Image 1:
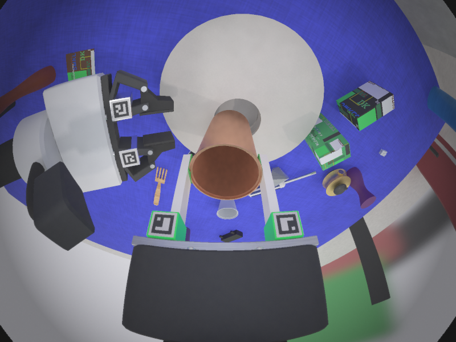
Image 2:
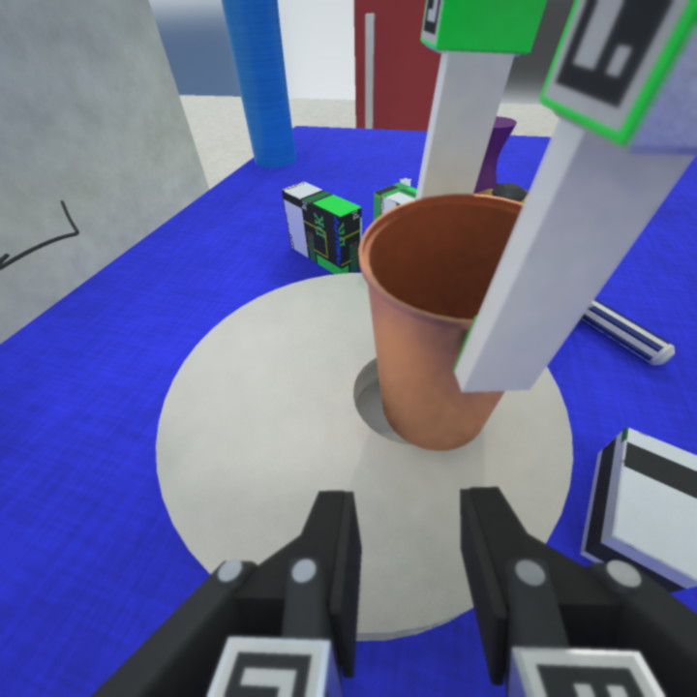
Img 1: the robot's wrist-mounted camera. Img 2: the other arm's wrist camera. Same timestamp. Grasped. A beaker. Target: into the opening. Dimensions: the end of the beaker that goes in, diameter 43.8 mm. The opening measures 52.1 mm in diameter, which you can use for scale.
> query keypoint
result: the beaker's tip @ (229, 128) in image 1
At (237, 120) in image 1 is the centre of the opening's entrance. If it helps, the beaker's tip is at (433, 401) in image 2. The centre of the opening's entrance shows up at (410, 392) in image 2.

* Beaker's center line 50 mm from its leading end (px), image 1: (227, 154)
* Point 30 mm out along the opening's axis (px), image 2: (418, 346)
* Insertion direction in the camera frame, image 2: [0.03, 0.68, 0.73]
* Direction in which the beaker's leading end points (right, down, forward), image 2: [0.09, 0.63, 0.77]
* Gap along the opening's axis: 4 mm
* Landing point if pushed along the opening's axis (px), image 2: (431, 406)
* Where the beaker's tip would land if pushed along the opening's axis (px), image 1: (229, 126)
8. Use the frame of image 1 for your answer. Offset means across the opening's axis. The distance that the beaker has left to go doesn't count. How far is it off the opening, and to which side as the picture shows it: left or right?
9 mm to the left
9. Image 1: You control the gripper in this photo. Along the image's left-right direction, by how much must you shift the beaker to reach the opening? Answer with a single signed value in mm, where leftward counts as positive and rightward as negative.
-9 mm
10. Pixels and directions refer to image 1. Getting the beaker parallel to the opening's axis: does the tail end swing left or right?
Right
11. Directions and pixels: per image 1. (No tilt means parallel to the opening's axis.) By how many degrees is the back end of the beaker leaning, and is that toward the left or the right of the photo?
3°, toward the left.
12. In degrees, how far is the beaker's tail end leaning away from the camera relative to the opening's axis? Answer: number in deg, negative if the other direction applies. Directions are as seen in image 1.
-4
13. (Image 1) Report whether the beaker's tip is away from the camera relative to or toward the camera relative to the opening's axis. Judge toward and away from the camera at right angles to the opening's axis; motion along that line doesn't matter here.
Away
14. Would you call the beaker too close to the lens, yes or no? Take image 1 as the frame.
No
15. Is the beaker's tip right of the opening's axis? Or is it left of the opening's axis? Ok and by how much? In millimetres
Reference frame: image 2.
Right, 10 mm
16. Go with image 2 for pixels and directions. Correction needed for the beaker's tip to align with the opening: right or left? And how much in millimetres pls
Left, 10 mm
